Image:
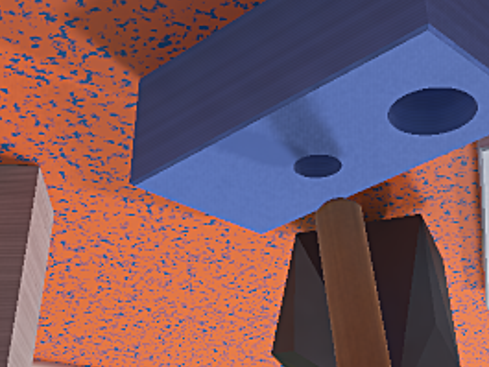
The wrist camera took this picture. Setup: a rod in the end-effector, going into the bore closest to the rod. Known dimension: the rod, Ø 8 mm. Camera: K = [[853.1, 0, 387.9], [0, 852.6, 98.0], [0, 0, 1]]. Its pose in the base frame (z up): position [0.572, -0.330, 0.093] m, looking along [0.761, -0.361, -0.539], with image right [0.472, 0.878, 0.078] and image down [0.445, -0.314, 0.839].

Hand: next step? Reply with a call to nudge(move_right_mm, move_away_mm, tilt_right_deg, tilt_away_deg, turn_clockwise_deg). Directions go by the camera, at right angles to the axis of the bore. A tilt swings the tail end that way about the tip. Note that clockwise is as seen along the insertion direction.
nudge(-3.0, -2.5, -6, 5, 0)
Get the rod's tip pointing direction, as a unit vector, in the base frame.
[0.02, -0.13, -0.99]
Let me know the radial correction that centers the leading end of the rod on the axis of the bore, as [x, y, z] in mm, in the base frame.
[-3.7, -1.3, 0.0]
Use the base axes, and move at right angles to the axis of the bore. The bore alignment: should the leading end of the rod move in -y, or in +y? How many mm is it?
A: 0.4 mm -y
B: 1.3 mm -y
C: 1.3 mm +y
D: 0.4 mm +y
B
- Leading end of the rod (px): (336,205)
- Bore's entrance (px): (317,166)
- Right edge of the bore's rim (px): (342,165)
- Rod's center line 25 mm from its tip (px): (360,345)
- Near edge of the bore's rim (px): (316,154)
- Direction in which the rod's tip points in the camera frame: [-0.18, -0.78, 0.60]
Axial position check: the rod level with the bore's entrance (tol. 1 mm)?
No
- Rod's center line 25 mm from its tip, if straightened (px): (344,351)
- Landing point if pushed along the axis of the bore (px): (335,172)
